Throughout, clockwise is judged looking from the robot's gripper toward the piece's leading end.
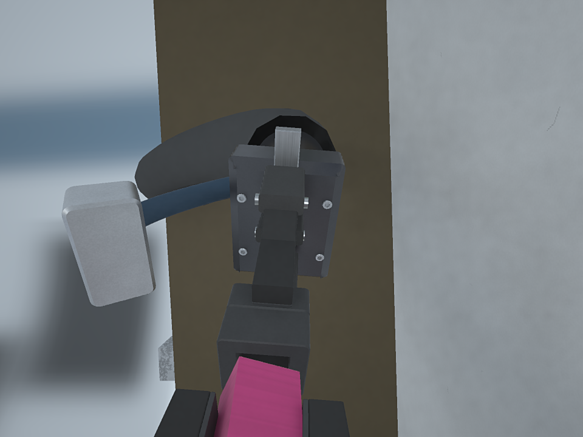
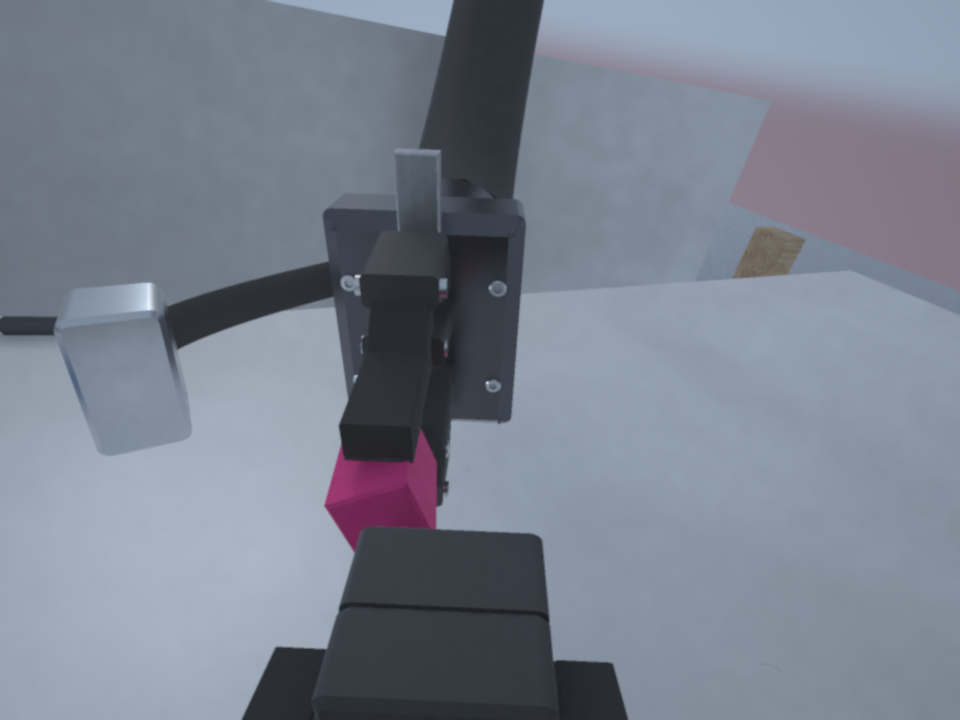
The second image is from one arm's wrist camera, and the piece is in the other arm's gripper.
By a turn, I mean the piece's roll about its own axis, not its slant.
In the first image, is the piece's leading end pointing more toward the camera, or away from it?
Away

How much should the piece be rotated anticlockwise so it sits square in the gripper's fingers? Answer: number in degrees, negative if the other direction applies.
19

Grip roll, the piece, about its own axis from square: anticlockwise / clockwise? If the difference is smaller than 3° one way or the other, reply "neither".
Clockwise
